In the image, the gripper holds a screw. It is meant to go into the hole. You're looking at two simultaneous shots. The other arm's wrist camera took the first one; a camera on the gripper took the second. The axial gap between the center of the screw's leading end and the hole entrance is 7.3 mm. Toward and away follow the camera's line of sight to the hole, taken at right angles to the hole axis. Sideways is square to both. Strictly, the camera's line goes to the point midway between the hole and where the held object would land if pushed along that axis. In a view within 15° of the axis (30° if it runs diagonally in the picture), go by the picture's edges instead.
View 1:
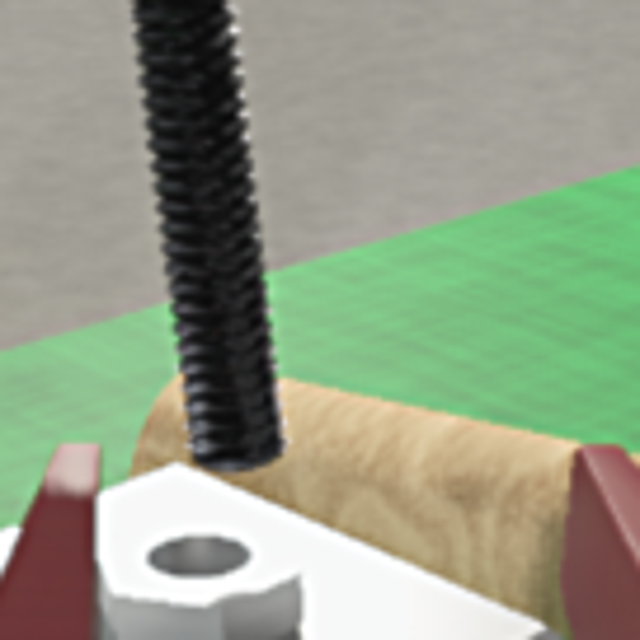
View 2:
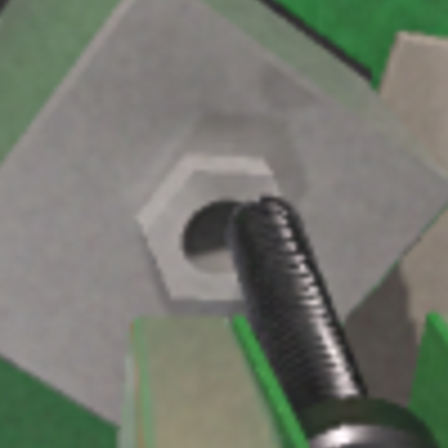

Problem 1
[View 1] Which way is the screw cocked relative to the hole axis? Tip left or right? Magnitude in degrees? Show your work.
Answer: Tip at (238, 454)
30 mm back along its center line: (190, 83)
If it were straight, that would be at (227, 79)
The difference has a component of 36.7 px left
At about 13.78 px/mm, that's 36.7 / 13.78 = 2.7 mm
Its back end leans asin(2.7 / 30) = 5° that way, so its tip points right
Final answer: 5 deg right

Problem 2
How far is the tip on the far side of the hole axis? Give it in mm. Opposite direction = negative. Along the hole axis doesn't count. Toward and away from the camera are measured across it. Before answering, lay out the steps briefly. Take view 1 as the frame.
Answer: View 1: tip at (238, 454), hole at (198, 556)
View 2: tip at (263, 228), hole at (221, 237)
Let g be the gap along the axis, d the offset away from view 1's camera, and s the offset to the right in view 1
s ≈ 3.4 mm
In view 1 it looks 7.9 mm out along the axis: 0.89 g + 0.45 d - 0.01 s = 7.9
In view 2 it looks 1.3 mm out along the axis: 0.44 g - 0.86 d + 0.24 s = 1.3
Solving: g = 7.3 mm, d = 3.2 mm
Final answer: +3.2

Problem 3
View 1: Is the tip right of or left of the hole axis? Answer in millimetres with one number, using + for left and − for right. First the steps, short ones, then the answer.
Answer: Tip at (238, 454), hole at (198, 556)
Gap along the axis ≈ 7.3 mm
Pushed straight in, it lands at (241, 536)
Its miss has a component of 43.3 px right
Scale that way ≈ 12.66 px/mm
Offset = 43.3 / 12.66 = 3.4 mm
Final answer: -3.4

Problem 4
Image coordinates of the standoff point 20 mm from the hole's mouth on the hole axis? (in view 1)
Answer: (189, 318)

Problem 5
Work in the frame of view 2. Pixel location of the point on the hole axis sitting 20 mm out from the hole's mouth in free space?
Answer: (262, 316)

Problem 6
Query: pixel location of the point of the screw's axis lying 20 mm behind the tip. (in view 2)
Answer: (291, 316)

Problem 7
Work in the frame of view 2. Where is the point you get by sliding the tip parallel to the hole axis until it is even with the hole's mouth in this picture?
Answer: (247, 202)
